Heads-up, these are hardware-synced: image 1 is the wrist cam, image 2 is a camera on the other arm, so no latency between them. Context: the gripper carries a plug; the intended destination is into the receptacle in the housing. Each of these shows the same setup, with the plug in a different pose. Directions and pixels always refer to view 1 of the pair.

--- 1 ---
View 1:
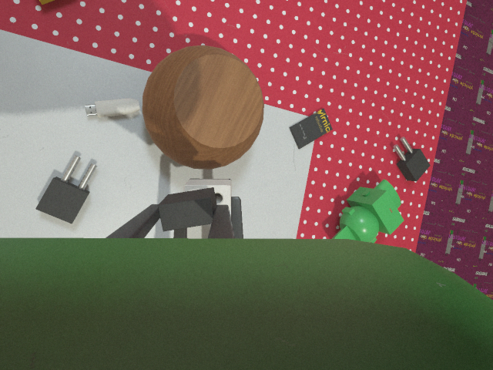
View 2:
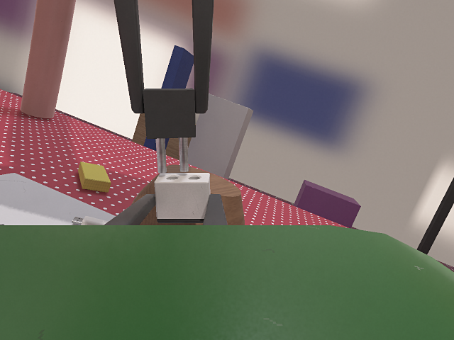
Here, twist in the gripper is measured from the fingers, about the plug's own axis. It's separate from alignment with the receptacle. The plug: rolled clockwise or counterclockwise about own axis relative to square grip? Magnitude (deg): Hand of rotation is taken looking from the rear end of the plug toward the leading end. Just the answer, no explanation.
Counterclockwise, 10°
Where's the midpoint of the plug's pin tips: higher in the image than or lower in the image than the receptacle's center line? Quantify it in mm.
Higher, 3.1 mm
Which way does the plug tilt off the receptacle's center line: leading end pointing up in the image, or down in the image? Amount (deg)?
0°
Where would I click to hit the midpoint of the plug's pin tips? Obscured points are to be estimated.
(197, 194)
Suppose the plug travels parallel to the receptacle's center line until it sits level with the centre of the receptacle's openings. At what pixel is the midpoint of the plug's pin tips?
(197, 193)

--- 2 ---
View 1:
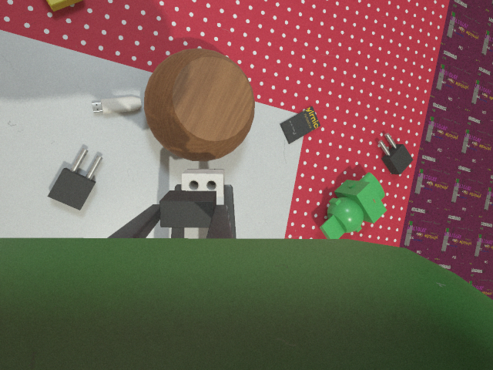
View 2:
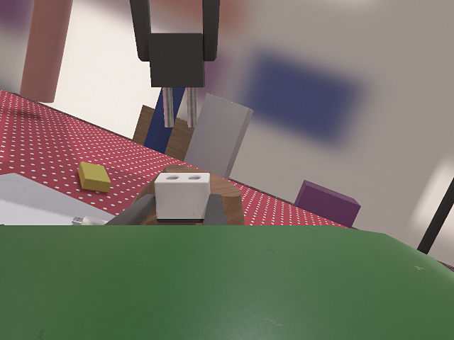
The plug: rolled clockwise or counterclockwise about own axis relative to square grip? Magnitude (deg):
0°
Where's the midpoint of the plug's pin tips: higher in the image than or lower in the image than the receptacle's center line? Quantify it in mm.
0.0 mm
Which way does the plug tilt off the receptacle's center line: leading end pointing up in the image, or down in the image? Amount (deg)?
0°
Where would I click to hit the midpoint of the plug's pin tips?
(197, 194)
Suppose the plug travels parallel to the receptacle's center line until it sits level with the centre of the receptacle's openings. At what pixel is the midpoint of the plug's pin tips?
(202, 185)

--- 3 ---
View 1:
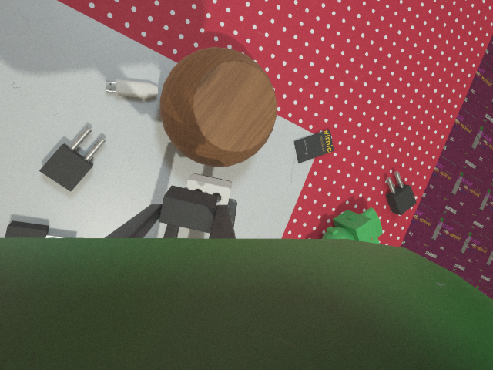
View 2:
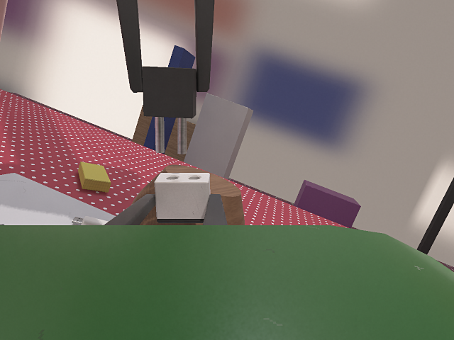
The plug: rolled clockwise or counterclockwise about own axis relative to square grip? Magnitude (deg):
Clockwise, 14°
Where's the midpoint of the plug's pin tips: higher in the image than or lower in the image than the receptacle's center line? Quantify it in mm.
Higher, 5.0 mm
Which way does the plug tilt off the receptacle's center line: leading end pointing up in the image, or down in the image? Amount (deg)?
0°
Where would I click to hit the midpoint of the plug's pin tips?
(195, 193)
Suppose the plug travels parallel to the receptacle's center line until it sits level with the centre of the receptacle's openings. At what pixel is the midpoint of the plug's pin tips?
(197, 188)

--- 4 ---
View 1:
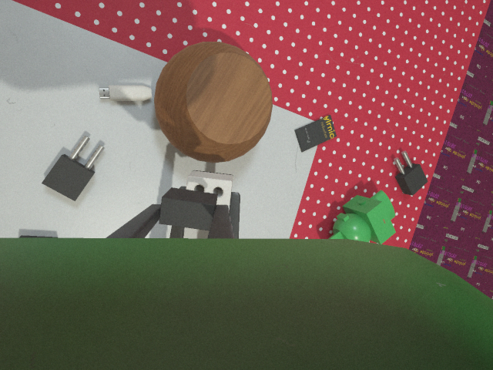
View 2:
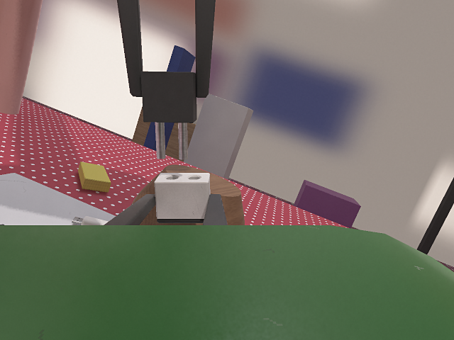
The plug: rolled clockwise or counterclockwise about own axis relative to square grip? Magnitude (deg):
Clockwise, 8°
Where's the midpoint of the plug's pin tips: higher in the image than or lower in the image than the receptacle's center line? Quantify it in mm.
Higher, 0.5 mm
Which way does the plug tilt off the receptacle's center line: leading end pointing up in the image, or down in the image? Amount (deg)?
Down, 1°
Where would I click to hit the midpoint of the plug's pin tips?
(197, 194)
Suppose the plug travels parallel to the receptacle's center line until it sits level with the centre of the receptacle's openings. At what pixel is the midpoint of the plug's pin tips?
(200, 190)

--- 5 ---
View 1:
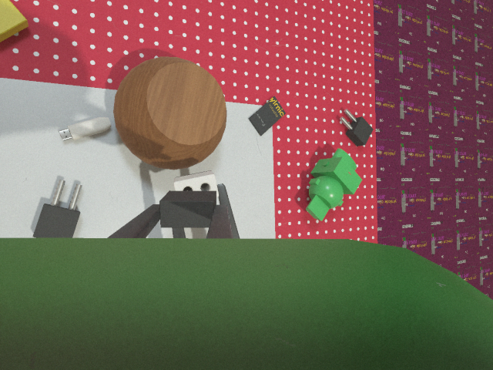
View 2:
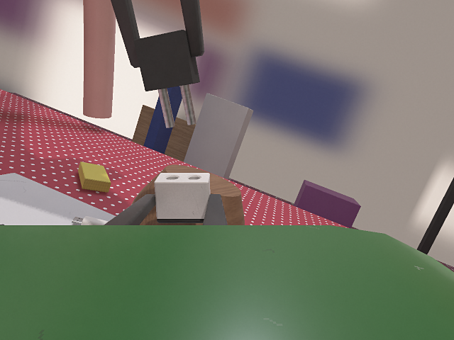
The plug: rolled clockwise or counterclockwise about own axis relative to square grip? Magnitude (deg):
0°
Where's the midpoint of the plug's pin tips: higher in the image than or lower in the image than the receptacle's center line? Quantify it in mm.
Higher, 2.0 mm
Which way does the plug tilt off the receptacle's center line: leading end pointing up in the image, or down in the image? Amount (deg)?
Up, 2°
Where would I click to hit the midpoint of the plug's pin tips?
(197, 194)
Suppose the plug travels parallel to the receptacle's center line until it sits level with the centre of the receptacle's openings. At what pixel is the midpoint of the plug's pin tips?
(195, 186)

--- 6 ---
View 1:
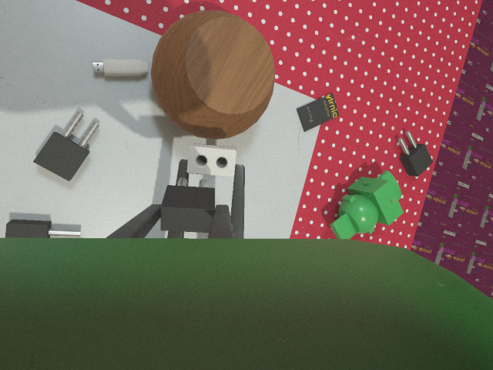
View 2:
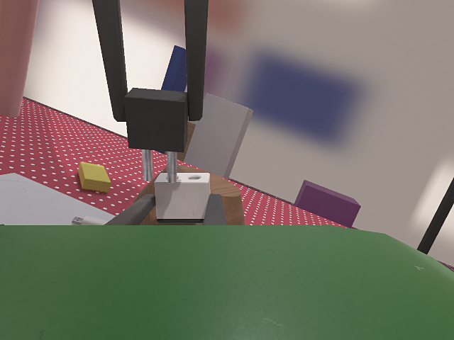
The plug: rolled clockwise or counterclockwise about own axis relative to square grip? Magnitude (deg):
Clockwise, 5°
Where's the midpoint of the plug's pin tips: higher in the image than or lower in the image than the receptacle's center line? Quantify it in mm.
Lower, 11.4 mm
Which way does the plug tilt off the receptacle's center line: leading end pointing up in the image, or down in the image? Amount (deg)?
Up, 14°
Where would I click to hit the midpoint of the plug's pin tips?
(193, 181)
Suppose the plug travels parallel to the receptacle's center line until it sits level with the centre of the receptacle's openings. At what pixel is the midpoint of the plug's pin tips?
(193, 180)
